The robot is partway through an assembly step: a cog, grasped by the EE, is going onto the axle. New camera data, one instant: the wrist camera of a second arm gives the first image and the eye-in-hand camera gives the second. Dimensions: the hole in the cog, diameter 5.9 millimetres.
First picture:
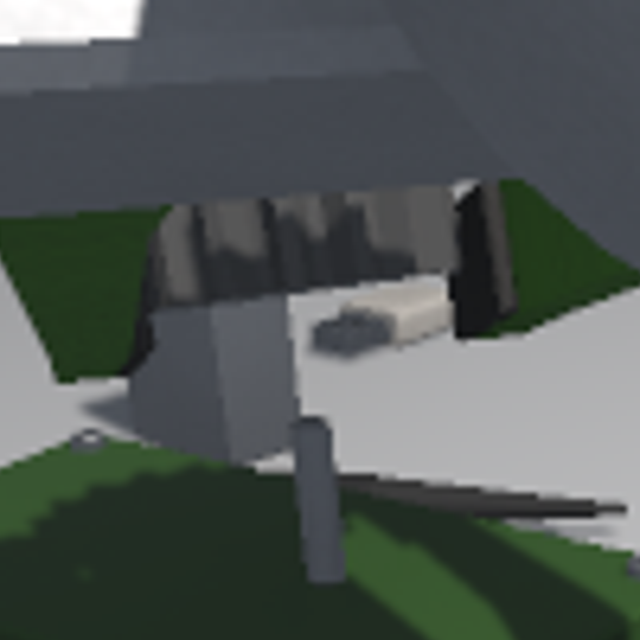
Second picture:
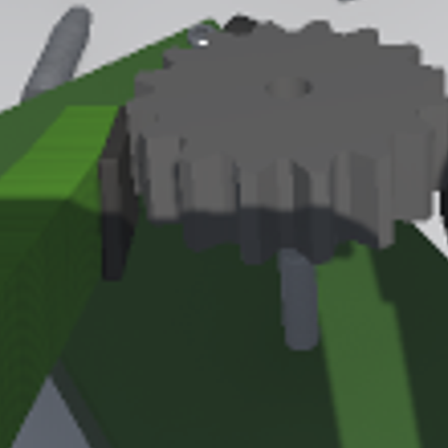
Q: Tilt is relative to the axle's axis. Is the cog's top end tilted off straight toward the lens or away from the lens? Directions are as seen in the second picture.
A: Away from the lens, 16 degrees.
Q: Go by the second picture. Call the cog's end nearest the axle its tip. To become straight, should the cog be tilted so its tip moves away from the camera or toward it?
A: It should be tilted so its tip moves away from the camera.
